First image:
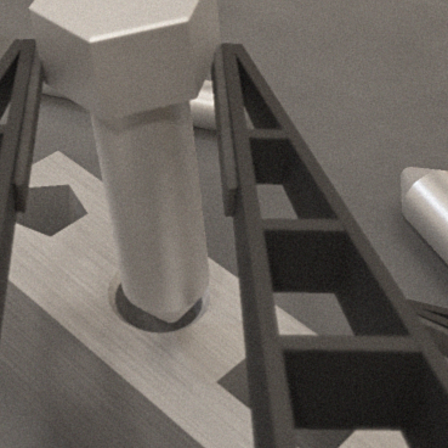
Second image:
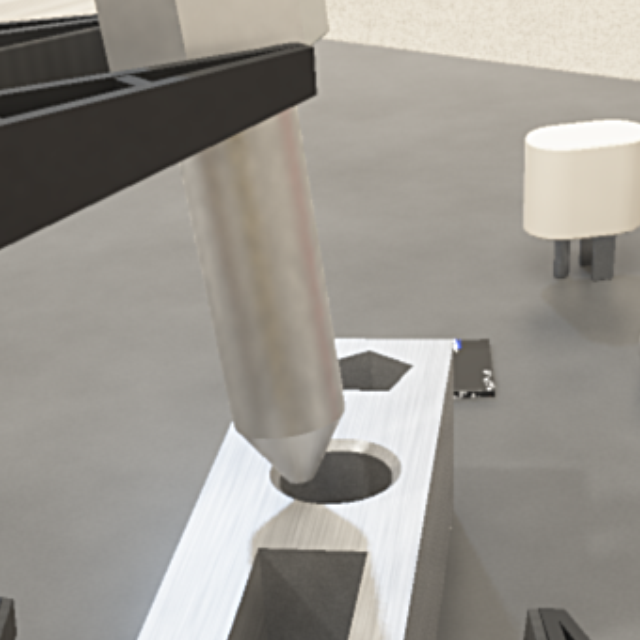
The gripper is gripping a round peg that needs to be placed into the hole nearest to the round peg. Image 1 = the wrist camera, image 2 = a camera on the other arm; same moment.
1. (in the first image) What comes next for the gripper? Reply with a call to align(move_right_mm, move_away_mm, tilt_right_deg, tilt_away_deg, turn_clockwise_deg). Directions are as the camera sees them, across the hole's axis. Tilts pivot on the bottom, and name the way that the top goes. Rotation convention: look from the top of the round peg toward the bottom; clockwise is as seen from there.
align(-3.0, 9.0, 8, 2, 0)
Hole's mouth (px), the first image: (158, 293)
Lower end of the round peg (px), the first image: (171, 314)
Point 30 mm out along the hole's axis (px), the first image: (163, 195)
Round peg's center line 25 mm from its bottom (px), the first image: (158, 233)
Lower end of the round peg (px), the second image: (301, 477)
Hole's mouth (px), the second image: (335, 470)
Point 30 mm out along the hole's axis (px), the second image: (325, 311)
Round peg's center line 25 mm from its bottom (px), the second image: (275, 339)
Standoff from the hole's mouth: 0.32 cm
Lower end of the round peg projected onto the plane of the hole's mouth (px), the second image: (302, 493)
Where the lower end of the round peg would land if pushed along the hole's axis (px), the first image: (170, 324)
